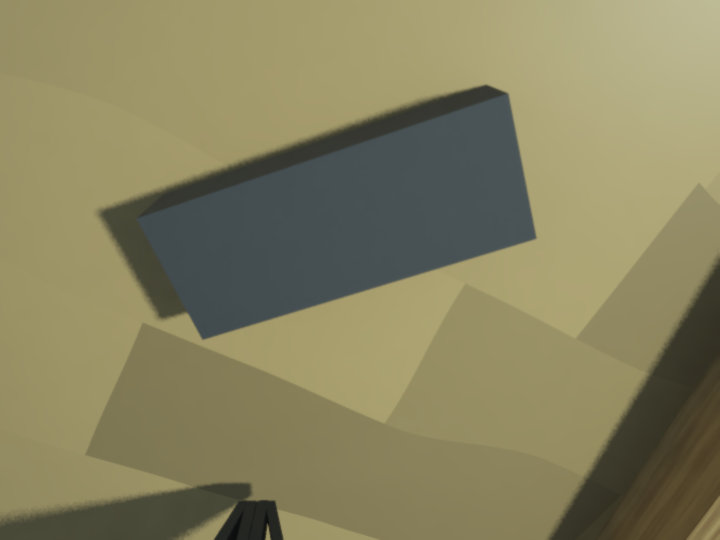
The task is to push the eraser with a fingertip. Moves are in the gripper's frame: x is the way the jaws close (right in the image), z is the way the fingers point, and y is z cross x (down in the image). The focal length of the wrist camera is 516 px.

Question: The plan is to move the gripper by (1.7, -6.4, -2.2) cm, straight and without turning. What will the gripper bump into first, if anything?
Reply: Nothing
